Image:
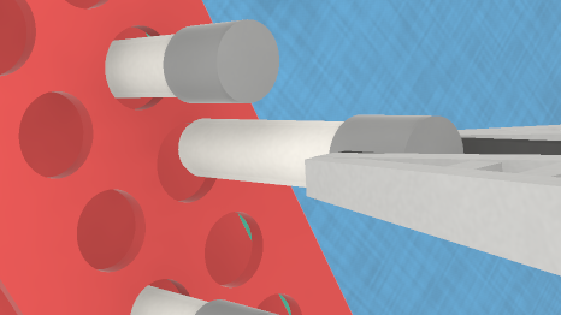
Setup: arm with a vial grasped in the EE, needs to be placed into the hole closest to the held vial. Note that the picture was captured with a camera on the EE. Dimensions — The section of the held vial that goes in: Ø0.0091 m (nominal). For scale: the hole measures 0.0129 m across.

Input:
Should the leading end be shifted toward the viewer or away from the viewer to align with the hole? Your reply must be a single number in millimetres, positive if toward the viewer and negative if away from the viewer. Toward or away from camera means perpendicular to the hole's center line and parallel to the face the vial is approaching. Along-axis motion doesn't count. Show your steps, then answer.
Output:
Leading end at (198, 147), hole at (189, 162)
Gap along the axis ≈ 2.4 mm
Pushed straight in, it lands at (189, 146)
Its miss has a component of 1.4 px toward the viewer
Scale that way ≈ 4.88 px/mm
Offset = 1.4 / 4.88 = 0.3 mm
So: -0.3
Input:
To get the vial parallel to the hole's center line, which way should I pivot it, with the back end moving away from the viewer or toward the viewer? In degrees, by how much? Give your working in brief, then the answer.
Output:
Leading end at (198, 147)
20 mm back along its center line: (294, 153)
If it were straight, that would be at (294, 153)
The difference has a component of 0.0 px away from the viewer
At about 5.24 px/mm, that's 0.0 / 5.24 = 0.0 mm
Its back end leans asin(0.0 / 20) = 0° that way
So: 0°
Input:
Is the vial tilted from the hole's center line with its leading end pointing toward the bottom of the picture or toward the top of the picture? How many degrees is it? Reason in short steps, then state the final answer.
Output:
Leading end at (198, 147)
20 mm back along its center line: (294, 153)
If it were straight, that would be at (294, 153)
The difference has a component of 0.2 px toward the bottom of the picture
At about 7.21 px/mm, that's 0.2 / 7.21 = 0.0 mm
Its back end leans asin(0.0 / 20) = 0° that way
So: 0°
